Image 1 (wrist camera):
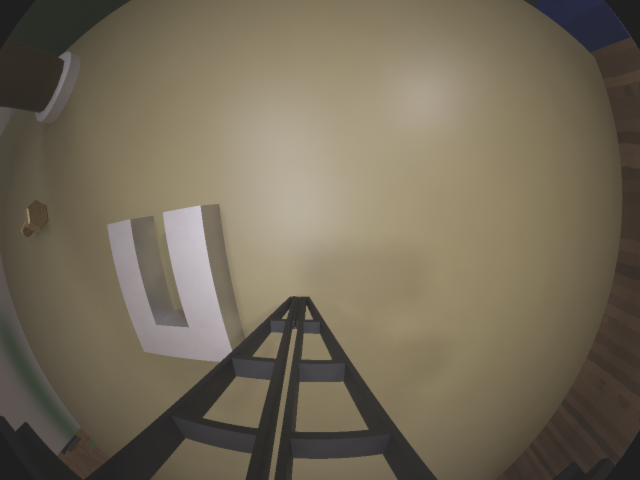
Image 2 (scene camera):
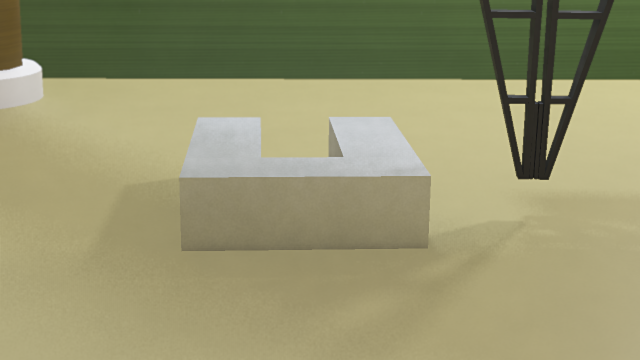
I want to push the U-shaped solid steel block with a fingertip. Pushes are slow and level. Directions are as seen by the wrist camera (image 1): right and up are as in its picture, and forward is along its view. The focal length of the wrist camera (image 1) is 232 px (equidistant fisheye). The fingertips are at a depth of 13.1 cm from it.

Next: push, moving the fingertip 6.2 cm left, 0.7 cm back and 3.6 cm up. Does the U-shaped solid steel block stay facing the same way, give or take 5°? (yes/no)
no

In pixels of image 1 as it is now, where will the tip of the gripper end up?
[194, 237]

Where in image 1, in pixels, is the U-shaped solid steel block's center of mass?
[173, 293]

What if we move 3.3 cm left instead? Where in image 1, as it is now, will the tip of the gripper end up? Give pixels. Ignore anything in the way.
[245, 297]

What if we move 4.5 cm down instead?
[301, 366]
